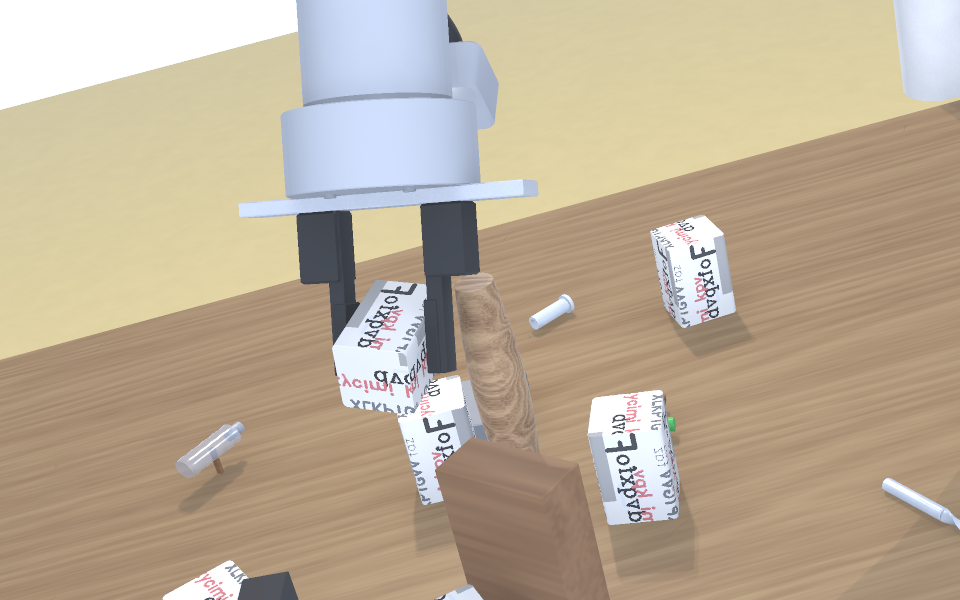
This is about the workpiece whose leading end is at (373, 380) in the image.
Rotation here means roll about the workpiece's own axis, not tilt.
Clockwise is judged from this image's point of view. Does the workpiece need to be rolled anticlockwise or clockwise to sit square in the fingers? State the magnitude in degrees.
Anticlockwise, 9°

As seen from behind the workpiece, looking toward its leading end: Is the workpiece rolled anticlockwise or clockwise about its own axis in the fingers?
Anticlockwise
